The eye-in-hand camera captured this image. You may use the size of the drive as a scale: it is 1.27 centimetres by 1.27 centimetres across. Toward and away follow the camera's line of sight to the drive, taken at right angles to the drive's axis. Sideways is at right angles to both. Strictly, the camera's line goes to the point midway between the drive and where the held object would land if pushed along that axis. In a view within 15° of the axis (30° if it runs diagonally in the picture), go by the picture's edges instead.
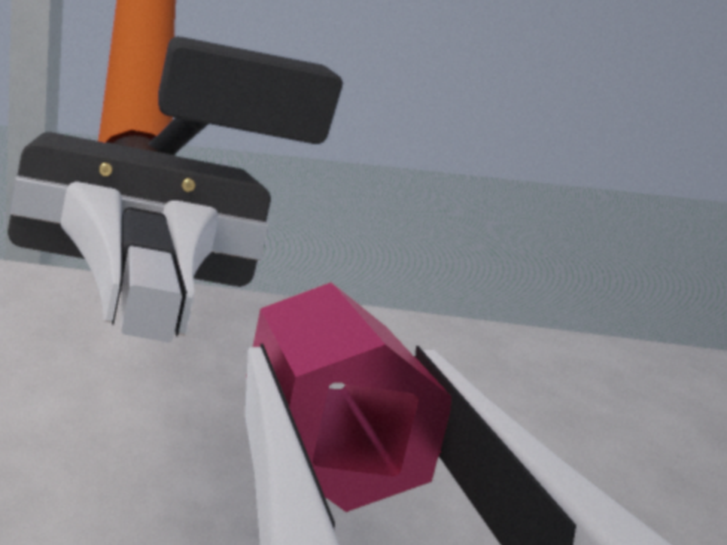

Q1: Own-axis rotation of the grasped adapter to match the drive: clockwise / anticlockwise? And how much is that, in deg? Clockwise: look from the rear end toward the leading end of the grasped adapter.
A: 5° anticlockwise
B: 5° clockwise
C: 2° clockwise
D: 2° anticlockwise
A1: C
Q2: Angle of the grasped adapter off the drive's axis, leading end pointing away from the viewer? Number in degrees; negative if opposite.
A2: -2
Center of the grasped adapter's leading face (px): [315, 351]
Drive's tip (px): [151, 313]
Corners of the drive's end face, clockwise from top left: [130, 284], [182, 293], [171, 343], [120, 334]
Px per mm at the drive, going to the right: 4.1
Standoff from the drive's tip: 4.22 cm
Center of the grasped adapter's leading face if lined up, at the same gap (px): [161, 399]
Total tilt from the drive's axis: 2°
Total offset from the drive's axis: 2.89 cm
